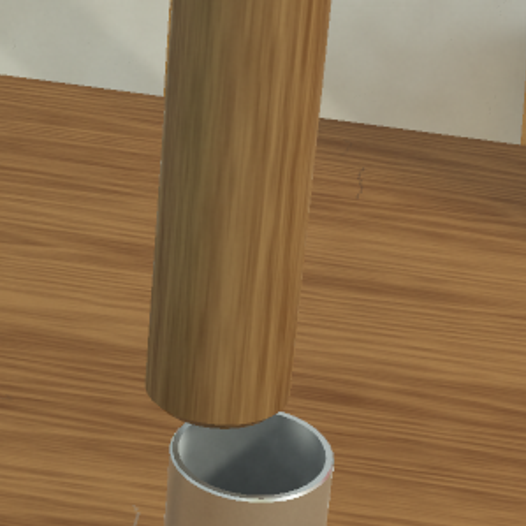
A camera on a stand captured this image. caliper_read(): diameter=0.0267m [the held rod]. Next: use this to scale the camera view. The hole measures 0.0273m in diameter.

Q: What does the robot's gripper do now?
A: Swing the held rod's back end 4° towards the camera, pivoting on its tip. Shift the held rod 7.4 mm right and 4.8 mm towards the camera. Then guide it straight in.
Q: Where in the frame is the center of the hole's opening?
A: [252, 451]
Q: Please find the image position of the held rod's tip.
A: [216, 397]
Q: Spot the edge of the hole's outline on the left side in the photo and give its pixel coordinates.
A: [178, 444]
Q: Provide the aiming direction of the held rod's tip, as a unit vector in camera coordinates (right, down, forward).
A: [-0.09, 0.87, 0.49]
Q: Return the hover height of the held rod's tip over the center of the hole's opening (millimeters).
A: 7.9 mm
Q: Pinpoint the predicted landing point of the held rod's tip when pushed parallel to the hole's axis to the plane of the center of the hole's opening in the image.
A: [213, 433]
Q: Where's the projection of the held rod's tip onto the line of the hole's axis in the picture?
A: [255, 416]
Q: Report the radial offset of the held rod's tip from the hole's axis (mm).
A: 8.9 mm
